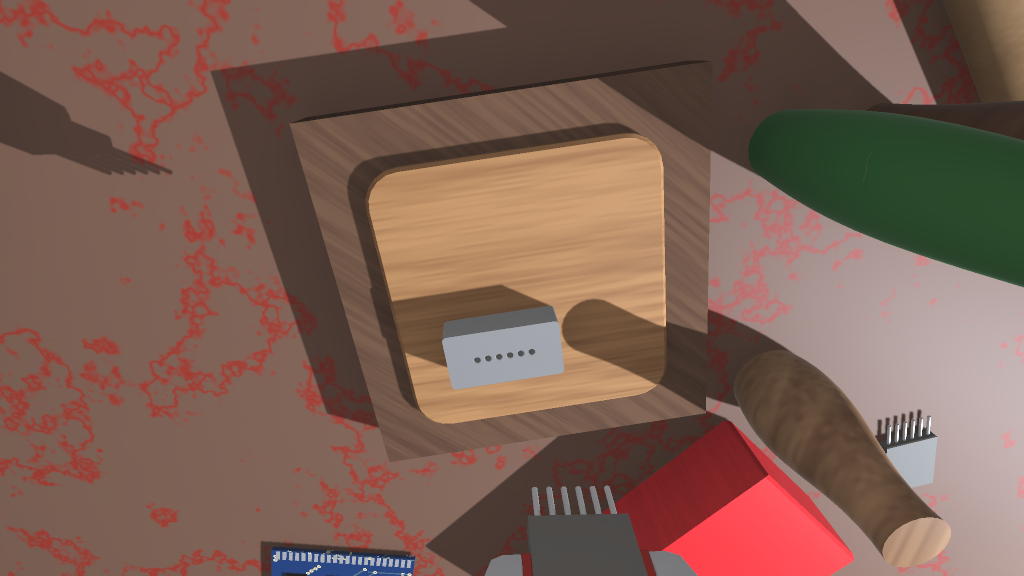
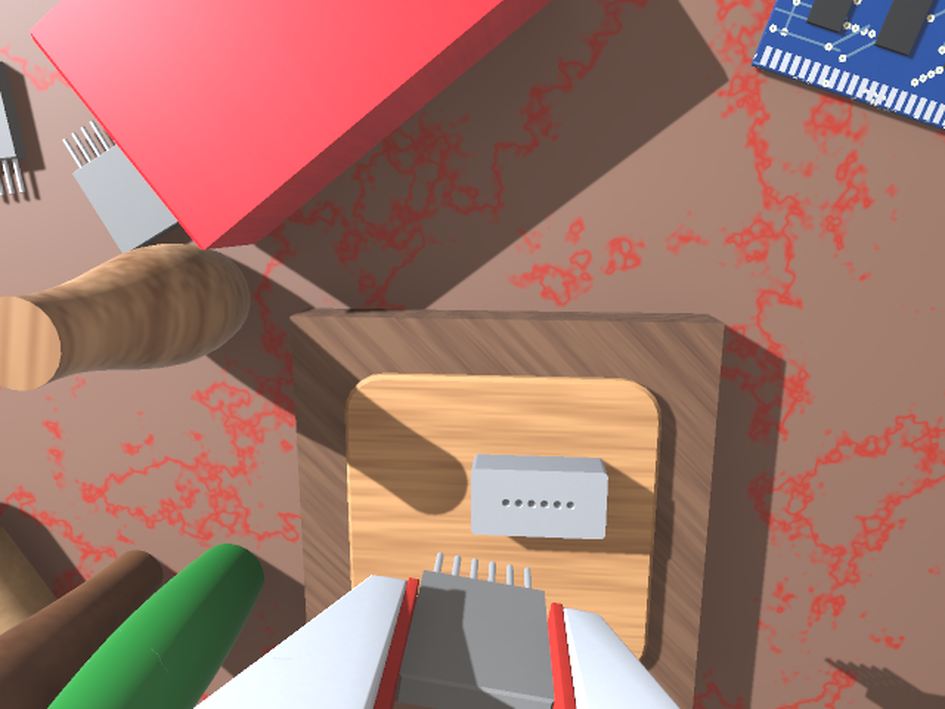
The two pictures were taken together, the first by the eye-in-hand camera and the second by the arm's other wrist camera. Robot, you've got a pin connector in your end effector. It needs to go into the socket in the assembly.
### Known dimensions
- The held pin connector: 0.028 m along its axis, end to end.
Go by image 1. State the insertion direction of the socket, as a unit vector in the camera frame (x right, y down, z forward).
[-0.07, -0.40, 0.91]
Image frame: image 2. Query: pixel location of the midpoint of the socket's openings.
(538, 504)
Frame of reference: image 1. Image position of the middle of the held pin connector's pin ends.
(570, 488)
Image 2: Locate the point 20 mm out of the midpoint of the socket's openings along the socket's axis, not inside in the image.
(540, 554)
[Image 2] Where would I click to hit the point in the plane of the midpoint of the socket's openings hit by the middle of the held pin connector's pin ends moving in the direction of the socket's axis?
(494, 470)
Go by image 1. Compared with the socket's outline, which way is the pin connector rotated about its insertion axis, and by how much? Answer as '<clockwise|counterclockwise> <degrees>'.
clockwise 8.9
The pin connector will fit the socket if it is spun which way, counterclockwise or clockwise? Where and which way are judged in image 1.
counterclockwise
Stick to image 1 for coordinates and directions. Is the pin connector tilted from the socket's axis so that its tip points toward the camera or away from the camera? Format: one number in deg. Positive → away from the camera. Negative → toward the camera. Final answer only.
0.5
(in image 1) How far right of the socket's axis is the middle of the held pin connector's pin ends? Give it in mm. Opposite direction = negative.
8.5
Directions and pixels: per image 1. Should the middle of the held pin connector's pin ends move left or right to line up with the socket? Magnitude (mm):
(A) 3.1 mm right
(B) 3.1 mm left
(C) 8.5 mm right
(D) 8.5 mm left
D
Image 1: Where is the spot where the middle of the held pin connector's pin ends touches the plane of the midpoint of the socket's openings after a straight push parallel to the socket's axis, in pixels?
(544, 375)
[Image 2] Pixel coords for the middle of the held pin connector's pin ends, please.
(483, 562)
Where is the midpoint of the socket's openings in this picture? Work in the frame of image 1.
(504, 356)
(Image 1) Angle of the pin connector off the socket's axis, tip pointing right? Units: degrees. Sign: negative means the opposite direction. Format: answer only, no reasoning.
1.4
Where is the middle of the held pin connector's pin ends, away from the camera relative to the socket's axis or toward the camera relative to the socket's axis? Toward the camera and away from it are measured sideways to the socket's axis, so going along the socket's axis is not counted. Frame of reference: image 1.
away
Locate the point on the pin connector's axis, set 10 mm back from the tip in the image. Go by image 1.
(580, 535)
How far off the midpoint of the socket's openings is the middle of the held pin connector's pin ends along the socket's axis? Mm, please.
35.7 mm
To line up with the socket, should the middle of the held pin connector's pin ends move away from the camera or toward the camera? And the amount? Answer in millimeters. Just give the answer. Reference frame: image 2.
6.8 mm away
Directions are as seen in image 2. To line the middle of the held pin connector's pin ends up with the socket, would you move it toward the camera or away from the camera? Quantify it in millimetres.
6.8 mm away
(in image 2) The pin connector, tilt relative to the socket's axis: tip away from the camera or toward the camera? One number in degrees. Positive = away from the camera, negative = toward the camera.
-0.4
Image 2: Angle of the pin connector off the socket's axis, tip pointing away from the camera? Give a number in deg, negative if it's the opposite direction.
-0.4
